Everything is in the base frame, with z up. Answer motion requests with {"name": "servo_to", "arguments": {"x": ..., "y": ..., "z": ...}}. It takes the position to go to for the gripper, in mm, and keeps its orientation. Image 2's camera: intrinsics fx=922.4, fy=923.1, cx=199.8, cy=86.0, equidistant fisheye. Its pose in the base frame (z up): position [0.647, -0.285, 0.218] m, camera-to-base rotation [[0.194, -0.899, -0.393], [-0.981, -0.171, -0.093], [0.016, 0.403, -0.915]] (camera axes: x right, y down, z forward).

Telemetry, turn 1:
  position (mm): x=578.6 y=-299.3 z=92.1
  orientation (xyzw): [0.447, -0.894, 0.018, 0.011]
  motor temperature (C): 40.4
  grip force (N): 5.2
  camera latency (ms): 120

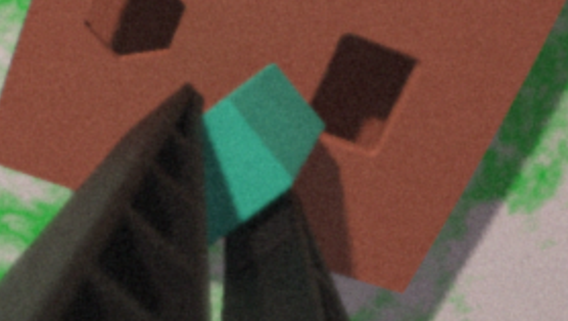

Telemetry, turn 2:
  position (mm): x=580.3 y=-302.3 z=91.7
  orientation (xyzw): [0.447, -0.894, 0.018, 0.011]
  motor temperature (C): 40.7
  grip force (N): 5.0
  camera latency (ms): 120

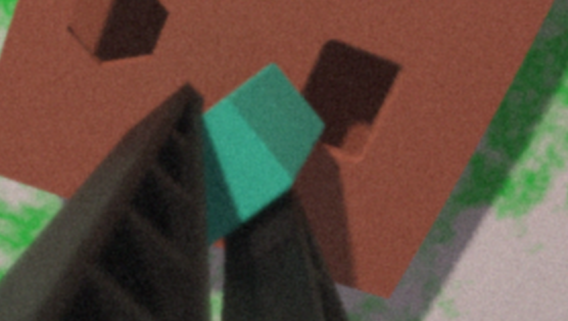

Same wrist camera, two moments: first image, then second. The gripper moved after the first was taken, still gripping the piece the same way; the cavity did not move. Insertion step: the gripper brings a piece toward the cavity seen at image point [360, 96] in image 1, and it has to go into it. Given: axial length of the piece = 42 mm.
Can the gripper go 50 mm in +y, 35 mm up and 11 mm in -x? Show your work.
Now at x=580.3 y=-302.3 z=91.7
Move by x=-11.0 y=50.0 z=35.0
x: 580.3 - 11.0 = 569.3
y: -302.3 + 50.0 = -252.3
z: 91.7 + 35.0 = 126.7
Final answer: {"name": "servo_to", "arguments": {"x": 569.3, "y": -252.3, "z": 126.7}}
